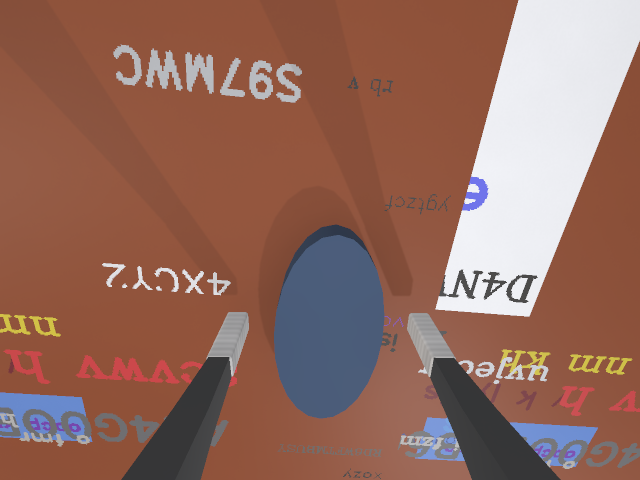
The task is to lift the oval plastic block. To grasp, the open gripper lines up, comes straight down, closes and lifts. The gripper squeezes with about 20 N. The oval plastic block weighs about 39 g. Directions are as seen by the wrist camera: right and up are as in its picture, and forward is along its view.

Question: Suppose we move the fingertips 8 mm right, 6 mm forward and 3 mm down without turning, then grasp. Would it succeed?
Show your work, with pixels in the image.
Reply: Open fingertips: (269, 322) and (420, 323)
Their height above the table: 5 mm
Way in: clear.
The fingers overlap it by 8 mm from their tips.
Width at the pads: 46 mm
Once gripped, the pads press on it head-on.
Weight: about 39 g
Center of mass: (327, 328), 2 mm horizontally from the middle of where it's gripped
The pads can hold that.
Answer: Yes

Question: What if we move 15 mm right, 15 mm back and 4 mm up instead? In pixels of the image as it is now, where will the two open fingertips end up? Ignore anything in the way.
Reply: (279, 320) and (459, 321)
